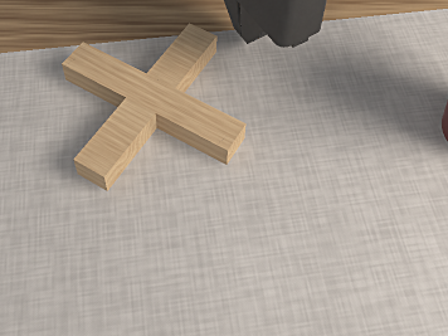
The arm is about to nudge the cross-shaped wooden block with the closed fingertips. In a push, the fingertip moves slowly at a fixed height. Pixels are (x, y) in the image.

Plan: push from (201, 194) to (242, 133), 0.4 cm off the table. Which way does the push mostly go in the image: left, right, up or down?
up

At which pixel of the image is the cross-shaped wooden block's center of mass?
(151, 100)

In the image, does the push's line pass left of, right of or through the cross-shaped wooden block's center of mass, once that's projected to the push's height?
Right of it

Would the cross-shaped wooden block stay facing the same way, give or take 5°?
No
